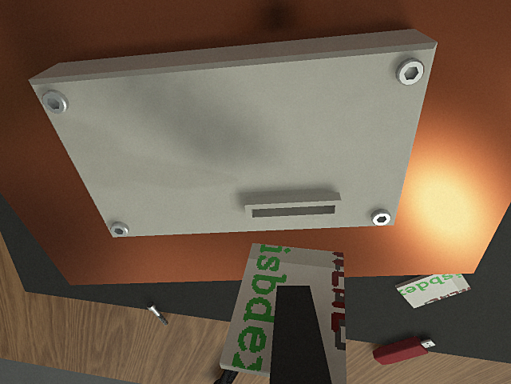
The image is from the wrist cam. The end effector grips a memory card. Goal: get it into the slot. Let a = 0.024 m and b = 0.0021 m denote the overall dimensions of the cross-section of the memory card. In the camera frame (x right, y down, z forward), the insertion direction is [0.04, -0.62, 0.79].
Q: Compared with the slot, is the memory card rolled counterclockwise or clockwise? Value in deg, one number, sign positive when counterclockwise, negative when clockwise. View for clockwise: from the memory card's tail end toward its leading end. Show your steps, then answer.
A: Across its leading end, its midline runs from (252,245) to (343,254)
Matched to the slot, that would run from (252,246) to (343,253)
So it's rolled about 2° clockwise
Answer: -2

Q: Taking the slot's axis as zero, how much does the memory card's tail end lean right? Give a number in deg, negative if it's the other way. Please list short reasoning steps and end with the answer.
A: Leading end at (296,249)
10 mm back along its center line: (292,280)
If it were straight, that would be at (299,281)
The difference has a component of 6.7 px left
At about 4.15 px/mm, that's 6.7 / 4.15 = 1.6 mm
Its tail end leans asin(1.6 / 10) = 9° that way, so its leading end points right
Answer: -9

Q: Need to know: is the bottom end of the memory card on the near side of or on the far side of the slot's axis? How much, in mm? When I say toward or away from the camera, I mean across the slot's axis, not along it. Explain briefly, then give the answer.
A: Leading end at (296,249), slot at (292,211)
Gap along the axis ≈ 15.1 mm
Pushed straight in, it lands at (293,212)
Its miss has a component of 0.7 px to the far side
Scale that way ≈ 2.45 px/mm
Offset = 0.7 / 2.45 = 0.3 mm
Answer: Far side, 0.3 mm
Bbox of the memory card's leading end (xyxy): [252, 242, 343, 257]
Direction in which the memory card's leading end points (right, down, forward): [0.20, -0.61, 0.77]
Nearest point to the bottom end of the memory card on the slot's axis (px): (296,249)
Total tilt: 9°
